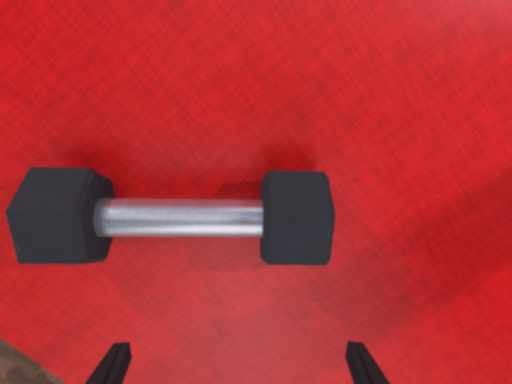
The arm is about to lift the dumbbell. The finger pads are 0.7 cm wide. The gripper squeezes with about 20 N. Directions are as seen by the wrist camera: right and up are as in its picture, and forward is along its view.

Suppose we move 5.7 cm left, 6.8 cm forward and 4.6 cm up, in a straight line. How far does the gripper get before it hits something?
All the way

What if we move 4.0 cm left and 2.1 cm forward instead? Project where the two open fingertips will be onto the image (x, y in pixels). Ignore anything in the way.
(48, 324) and (231, 324)

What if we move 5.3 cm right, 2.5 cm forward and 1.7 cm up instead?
(285, 277) and (458, 278)

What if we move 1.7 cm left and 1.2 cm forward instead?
(95, 334) and (290, 334)

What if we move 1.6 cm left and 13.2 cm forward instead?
(176, 264) and (275, 265)
